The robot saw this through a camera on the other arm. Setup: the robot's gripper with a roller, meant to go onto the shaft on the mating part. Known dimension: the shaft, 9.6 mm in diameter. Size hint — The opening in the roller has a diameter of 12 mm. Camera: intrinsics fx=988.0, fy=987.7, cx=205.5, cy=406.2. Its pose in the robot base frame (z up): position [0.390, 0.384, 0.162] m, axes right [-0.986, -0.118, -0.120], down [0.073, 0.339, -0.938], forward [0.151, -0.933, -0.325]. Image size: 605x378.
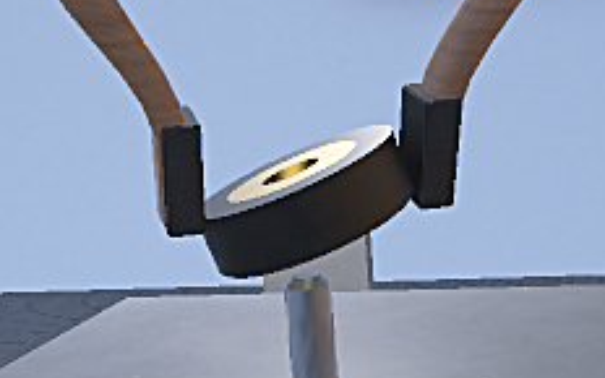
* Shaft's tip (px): (306, 275)
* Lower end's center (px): (315, 231)
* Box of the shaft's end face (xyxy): [292, 272, 319, 278]
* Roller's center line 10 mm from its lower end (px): (296, 185)
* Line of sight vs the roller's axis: 77 degrees
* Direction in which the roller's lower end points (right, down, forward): [0.41, 0.85, 0.34]
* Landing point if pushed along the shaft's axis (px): (318, 272)
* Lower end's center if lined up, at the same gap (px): (302, 233)

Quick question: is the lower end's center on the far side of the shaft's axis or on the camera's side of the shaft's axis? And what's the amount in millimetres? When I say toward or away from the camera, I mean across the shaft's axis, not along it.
Unclear from this view: probably between 5.0 mm to the camera's side and 6.0 mm to the far side. A closer look or another angle would help.

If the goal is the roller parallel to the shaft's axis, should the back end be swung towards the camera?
No

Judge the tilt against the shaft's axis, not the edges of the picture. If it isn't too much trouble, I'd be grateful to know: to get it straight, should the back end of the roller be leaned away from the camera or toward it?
Away

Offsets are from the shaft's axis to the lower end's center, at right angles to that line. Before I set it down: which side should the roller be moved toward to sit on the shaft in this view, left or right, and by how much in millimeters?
Left, 2.6 millimeters

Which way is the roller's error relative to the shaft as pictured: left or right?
Right

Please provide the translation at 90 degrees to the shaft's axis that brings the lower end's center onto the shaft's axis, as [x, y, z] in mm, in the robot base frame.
[2.5, 1.0, 0.0]

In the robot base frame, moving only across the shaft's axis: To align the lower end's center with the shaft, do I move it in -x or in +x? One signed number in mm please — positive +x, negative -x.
2.5

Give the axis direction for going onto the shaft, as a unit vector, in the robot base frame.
[0.00, 0.00, -1.00]

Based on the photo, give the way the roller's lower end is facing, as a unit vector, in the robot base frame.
[-0.29, -0.08, -0.95]

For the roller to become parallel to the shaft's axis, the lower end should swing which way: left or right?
Left

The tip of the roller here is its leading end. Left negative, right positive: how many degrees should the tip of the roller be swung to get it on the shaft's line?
-17°
